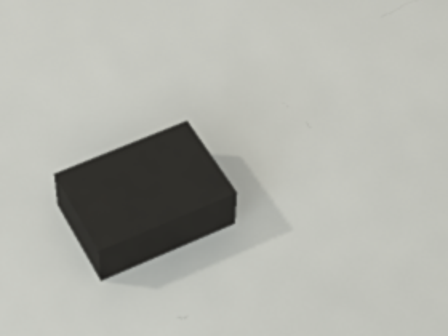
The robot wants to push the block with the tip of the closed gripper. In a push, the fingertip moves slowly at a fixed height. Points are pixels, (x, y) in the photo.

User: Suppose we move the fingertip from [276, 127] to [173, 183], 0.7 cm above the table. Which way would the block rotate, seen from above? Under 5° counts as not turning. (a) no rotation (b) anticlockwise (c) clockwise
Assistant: a
